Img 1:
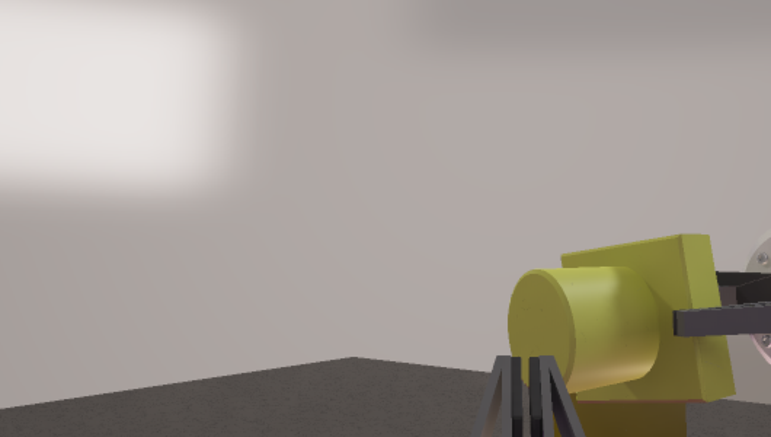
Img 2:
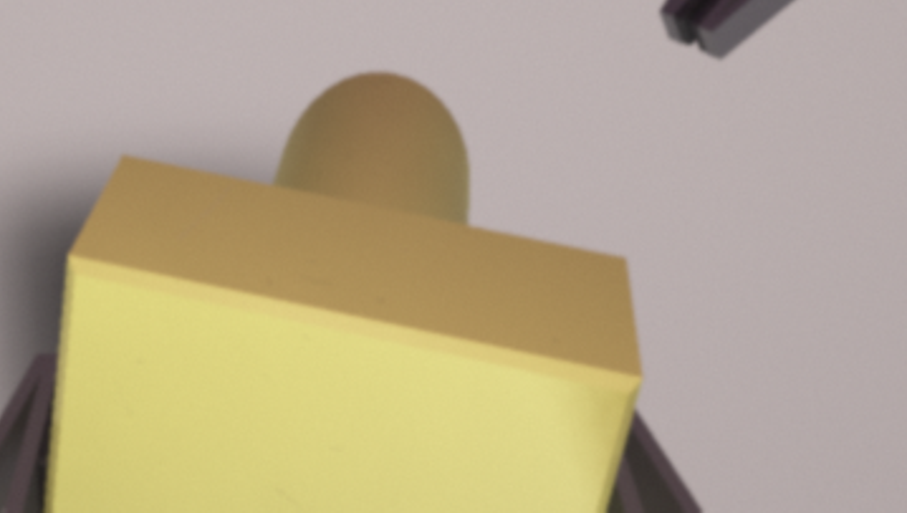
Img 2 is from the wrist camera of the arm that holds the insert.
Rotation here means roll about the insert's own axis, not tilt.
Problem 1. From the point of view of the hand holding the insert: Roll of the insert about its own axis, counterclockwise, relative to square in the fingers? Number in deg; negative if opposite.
-7.9
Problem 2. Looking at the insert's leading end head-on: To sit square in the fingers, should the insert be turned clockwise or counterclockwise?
Clockwise
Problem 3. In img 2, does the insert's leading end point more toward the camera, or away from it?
Away
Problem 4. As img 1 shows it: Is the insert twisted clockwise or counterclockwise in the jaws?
Counterclockwise
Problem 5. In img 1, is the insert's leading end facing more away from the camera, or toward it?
Toward
